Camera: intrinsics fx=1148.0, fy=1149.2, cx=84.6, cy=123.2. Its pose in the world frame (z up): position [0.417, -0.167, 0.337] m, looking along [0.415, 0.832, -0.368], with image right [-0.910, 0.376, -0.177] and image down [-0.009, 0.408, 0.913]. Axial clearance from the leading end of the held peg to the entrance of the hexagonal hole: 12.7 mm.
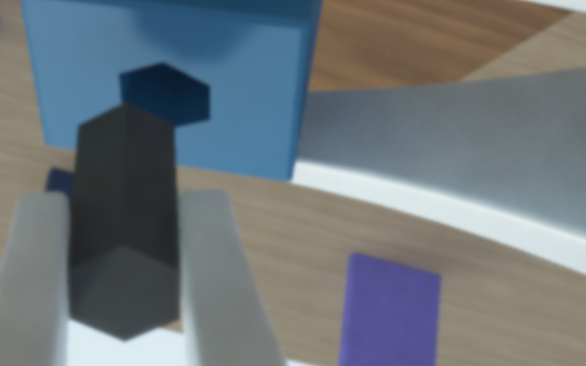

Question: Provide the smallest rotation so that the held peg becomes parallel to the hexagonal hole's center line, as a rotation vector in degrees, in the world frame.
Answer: [-14, 16, 4]

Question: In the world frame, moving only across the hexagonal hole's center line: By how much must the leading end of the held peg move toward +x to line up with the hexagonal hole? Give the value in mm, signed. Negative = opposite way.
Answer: -2.1

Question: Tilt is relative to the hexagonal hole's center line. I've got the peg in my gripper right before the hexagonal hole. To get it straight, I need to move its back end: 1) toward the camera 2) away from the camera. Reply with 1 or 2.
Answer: 2

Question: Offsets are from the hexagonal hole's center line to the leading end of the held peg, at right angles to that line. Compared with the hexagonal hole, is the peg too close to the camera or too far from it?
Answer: Too close

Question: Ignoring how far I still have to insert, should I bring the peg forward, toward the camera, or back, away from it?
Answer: I should bring it back.

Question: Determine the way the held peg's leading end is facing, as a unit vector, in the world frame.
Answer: [0.31, 0.47, -0.83]

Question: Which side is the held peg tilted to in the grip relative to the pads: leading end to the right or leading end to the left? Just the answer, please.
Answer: Right
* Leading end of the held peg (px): (126, 147)
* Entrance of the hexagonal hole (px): (164, 97)
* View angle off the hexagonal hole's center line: 51 degrees
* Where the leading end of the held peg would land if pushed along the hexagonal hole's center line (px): (145, 81)
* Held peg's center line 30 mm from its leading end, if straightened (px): (74, 331)
